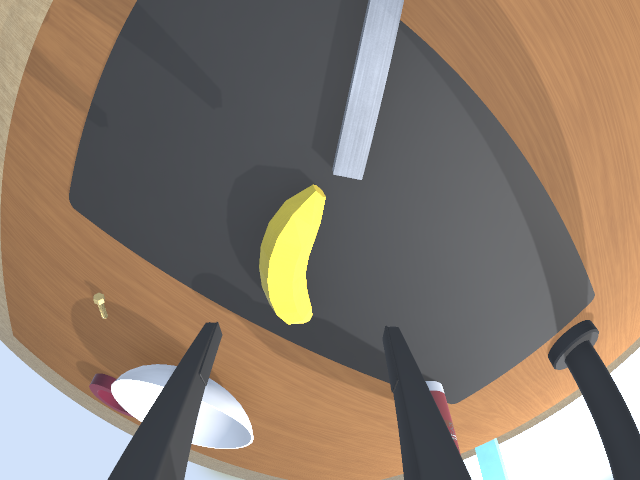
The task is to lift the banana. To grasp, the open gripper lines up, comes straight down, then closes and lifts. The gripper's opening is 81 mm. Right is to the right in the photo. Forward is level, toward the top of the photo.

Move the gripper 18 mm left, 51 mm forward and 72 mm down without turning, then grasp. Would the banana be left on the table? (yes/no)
yes
